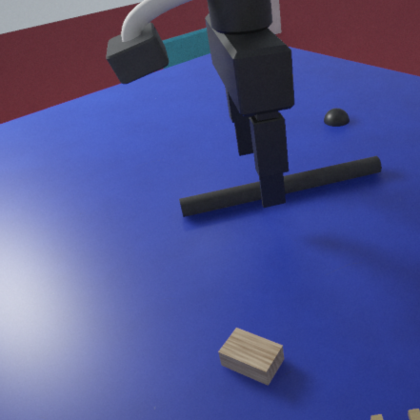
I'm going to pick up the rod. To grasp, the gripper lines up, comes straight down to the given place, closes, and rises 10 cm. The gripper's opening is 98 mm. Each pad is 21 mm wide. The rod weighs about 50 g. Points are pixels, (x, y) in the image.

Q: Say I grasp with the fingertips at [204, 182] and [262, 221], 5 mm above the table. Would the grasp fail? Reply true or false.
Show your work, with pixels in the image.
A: Way in: clear.
The fingers overlap it by 13 mm from their tips.
Width at the pads: 28 mm
Once gripped, the pads press on it head-on.
Weight: about 50 g
Center of mass: [284, 184], 57 mm horizontally from the middle of where it's gripped
The pads can hold that.
Answer: false
